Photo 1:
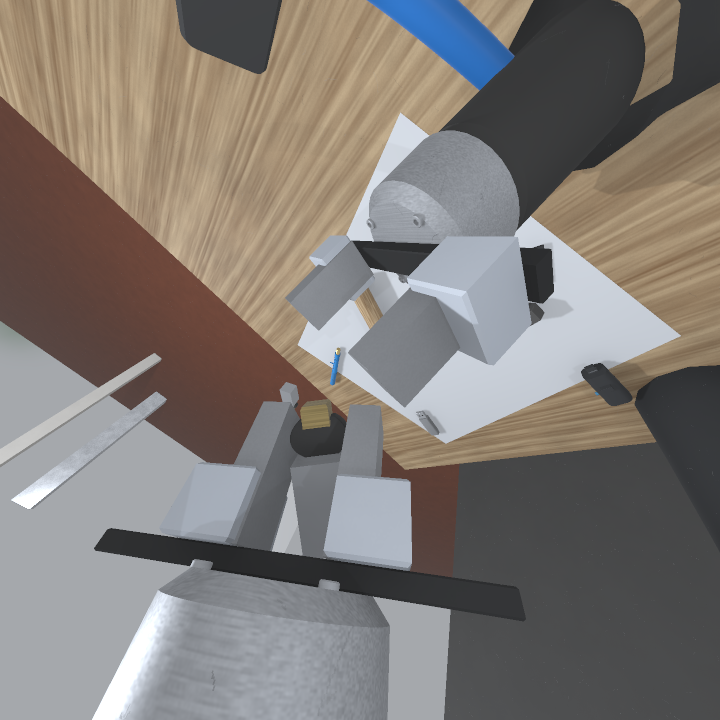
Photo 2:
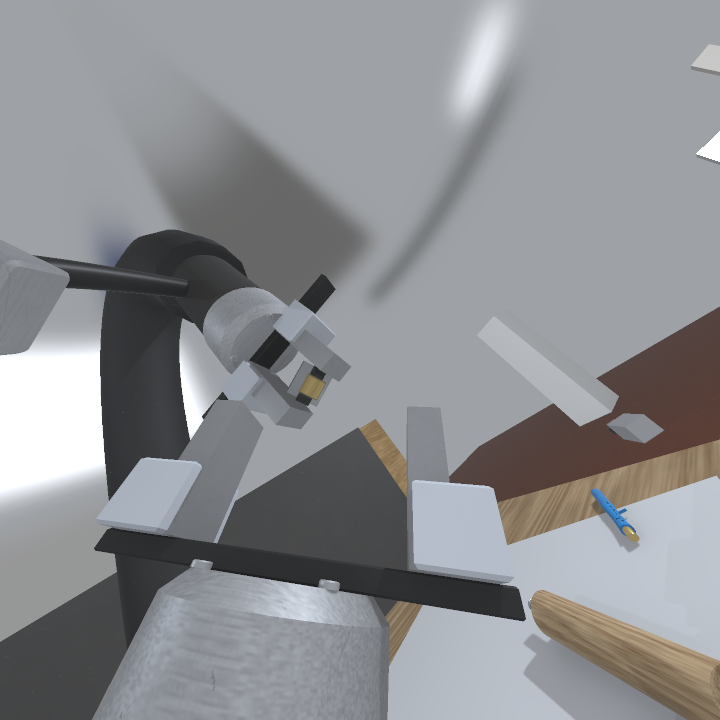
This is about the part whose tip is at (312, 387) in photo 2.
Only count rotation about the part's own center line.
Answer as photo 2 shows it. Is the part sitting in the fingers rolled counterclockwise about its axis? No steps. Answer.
Yes
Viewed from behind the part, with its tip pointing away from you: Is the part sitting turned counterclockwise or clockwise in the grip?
Clockwise
